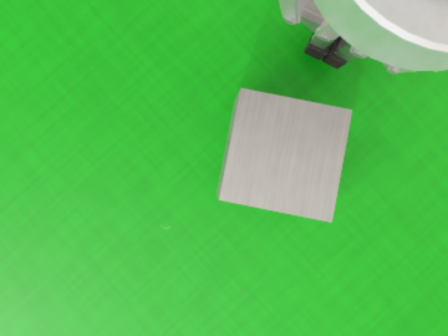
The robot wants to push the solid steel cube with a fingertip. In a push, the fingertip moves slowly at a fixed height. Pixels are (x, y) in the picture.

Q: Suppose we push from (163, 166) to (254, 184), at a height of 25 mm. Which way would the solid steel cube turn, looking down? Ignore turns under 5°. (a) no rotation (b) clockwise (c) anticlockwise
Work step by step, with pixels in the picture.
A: In the picture, it goes mostly right.
The center of mass is at (278, 155).
The push's line passes below the center of mass.
Pushing right, below the center of mass, turns it counterclockwise.
Answer: c
